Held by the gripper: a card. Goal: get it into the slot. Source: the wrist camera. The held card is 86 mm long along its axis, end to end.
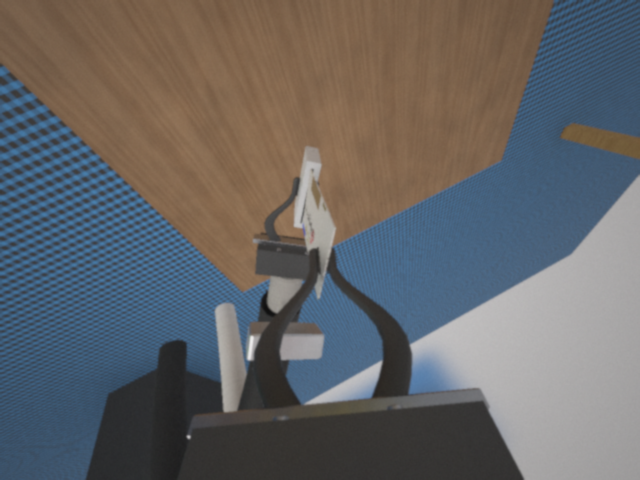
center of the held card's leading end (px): [306, 199]
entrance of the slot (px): [306, 198]
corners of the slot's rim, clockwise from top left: [311, 168], [314, 169], [302, 223], [299, 223]
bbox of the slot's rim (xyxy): [299, 168, 314, 223]
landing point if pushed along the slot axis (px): [306, 195]
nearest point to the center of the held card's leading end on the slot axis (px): [306, 203]
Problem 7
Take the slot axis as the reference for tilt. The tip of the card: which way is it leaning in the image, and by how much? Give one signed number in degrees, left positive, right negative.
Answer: 6°
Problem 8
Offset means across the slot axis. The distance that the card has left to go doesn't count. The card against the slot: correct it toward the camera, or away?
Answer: away
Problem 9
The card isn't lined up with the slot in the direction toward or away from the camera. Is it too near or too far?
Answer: Too near
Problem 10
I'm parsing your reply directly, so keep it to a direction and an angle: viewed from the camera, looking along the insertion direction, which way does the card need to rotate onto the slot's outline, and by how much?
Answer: clockwise 4°
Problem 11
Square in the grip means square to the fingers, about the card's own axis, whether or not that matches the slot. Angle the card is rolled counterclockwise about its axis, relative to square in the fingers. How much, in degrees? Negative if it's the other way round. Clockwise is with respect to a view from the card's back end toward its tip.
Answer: -14
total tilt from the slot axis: 6°
